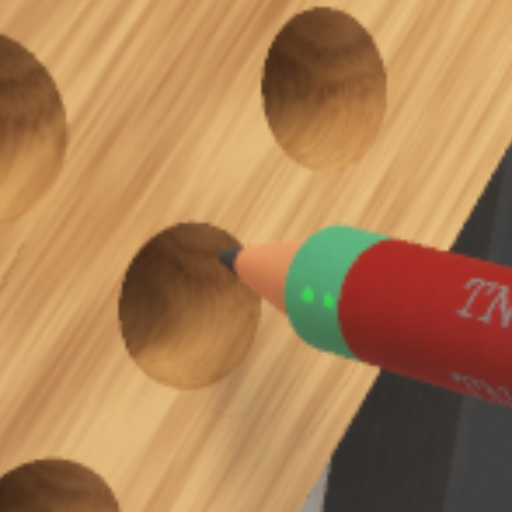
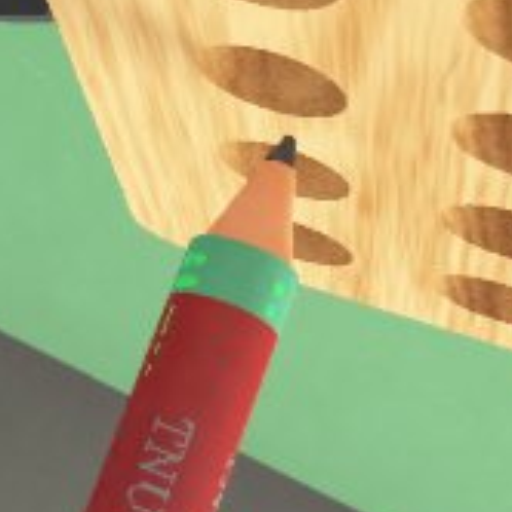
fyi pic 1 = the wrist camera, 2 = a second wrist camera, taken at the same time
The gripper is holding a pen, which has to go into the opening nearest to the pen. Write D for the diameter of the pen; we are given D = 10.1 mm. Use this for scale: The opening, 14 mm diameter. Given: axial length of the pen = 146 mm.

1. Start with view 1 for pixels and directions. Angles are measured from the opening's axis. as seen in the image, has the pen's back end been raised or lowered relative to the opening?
it's been lowered.
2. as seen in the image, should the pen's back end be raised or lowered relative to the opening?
it should be raised.
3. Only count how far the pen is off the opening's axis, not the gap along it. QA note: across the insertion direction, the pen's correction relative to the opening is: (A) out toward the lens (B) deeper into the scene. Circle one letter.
B
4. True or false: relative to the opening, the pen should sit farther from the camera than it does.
True
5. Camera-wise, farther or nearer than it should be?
Nearer
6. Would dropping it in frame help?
Yes
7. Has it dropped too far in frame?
No
